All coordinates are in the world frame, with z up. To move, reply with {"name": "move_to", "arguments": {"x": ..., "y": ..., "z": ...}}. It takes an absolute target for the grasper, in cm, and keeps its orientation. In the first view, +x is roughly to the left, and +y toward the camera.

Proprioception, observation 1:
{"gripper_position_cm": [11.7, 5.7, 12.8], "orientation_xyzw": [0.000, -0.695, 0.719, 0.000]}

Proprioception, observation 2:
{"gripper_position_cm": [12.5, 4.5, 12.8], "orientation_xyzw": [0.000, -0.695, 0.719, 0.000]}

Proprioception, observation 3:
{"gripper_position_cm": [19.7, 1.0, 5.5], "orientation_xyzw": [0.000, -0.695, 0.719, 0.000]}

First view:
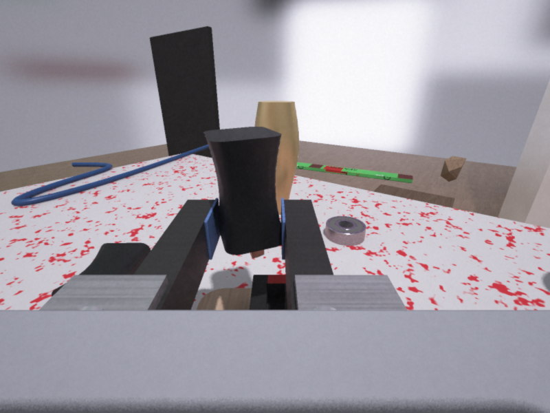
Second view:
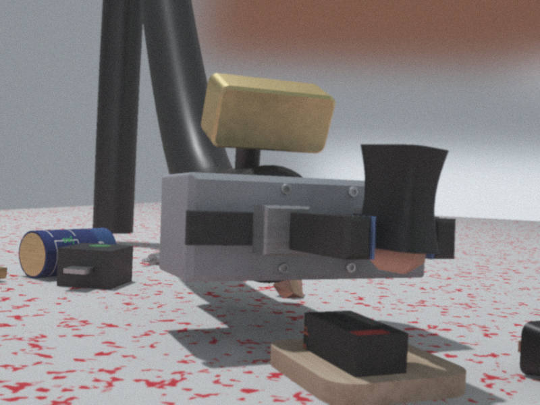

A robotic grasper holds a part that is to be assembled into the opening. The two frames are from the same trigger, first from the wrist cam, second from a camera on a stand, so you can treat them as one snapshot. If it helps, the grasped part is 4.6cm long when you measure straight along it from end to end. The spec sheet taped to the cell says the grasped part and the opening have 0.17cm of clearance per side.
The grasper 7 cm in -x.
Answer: {"name": "move_to", "arguments": {"x": 12.7, "y": 1.0, "z": 5.5}}

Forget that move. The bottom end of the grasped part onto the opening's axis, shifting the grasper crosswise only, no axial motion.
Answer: {"name": "move_to", "arguments": {"x": 18.7, "y": 1.9, "z": 5.5}}

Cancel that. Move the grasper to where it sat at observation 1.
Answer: {"name": "move_to", "arguments": {"x": 11.7, "y": 5.7, "z": 12.8}}
